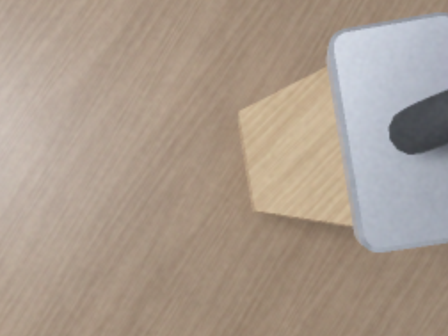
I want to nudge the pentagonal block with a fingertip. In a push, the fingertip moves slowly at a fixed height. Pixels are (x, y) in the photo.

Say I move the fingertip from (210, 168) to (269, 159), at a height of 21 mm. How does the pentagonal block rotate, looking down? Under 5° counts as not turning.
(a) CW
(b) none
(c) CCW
b

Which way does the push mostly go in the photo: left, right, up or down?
right
